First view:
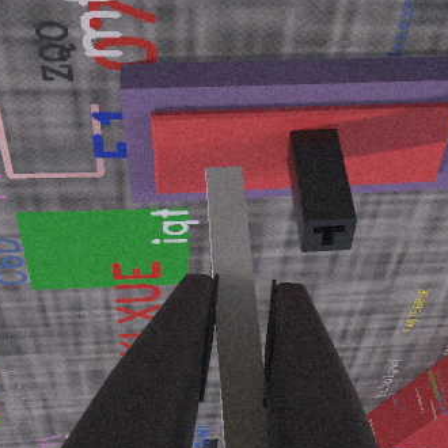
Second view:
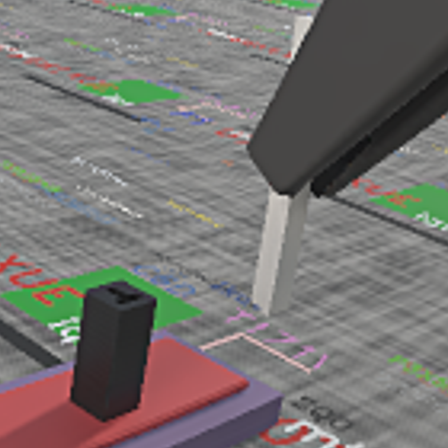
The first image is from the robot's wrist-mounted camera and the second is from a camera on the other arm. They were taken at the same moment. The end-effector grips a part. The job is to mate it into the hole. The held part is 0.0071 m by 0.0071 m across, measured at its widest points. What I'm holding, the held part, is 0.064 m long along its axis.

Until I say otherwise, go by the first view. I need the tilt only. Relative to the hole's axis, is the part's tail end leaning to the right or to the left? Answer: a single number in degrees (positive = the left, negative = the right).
-0.3

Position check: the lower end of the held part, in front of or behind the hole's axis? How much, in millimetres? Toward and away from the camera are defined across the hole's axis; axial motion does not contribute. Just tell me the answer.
In front, 25.2 mm

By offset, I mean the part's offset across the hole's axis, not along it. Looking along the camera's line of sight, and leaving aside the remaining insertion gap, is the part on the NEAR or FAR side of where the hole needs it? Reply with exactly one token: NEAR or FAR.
NEAR
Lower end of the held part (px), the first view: (223,178)
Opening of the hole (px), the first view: (328,235)
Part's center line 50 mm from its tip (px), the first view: (243,417)
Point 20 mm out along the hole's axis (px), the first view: (342,313)
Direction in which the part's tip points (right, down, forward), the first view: [-0.12, -0.72, 0.68]
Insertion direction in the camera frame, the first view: [-0.11, -0.72, 0.68]
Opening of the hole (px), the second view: (121,294)
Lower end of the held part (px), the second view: (266,306)
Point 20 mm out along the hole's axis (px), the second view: (133,209)
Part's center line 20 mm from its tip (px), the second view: (281,222)
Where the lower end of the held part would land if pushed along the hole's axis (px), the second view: (265,307)
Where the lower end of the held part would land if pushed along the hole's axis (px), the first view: (223,177)
